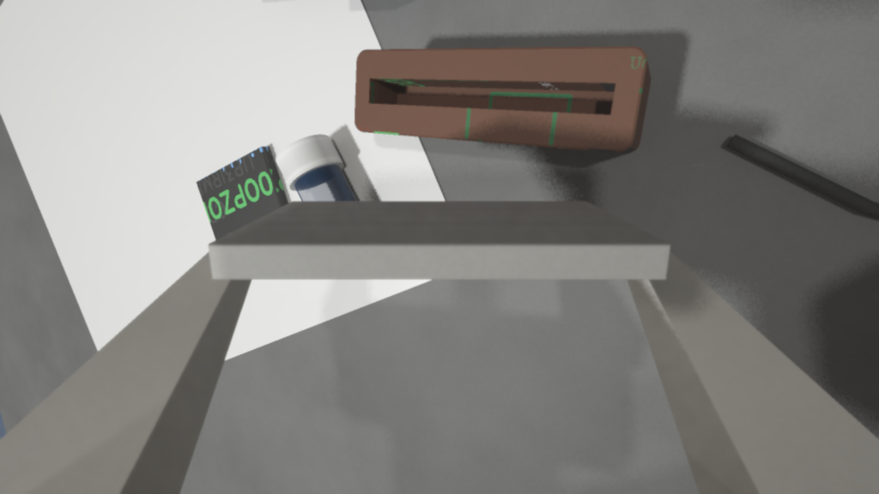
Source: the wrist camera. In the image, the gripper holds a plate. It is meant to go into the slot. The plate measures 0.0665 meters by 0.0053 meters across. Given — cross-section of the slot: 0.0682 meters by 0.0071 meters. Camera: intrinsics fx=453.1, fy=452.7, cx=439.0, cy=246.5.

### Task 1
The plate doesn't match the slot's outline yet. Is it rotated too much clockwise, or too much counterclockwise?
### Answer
It's rotated too much counterclockwise.
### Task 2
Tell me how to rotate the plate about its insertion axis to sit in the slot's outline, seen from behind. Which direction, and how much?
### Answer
Clockwise, 4 degrees
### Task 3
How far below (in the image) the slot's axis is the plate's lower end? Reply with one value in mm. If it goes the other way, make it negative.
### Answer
29
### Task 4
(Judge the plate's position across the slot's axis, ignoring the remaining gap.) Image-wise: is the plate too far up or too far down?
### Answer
Too far down
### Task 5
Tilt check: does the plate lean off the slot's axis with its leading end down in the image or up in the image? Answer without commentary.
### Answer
Up
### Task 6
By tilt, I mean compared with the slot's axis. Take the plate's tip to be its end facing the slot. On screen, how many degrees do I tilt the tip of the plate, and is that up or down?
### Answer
3°, down
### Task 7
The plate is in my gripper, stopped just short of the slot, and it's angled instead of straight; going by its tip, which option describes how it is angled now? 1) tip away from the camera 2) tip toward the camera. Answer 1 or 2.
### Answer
1
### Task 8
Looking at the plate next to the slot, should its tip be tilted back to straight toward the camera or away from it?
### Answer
Its tip should be tilted back toward the camera.
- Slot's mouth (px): (476, 94)
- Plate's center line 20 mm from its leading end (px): (439, 232)
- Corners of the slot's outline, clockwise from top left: (369, 78), (615, 83), (610, 115), (368, 103)
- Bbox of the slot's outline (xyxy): [368, 78, 615, 115]
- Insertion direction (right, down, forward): [0.44, -0.17, 0.88]
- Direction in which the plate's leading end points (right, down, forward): [0.00, -0.26, 0.97]
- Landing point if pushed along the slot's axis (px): (477, 203)
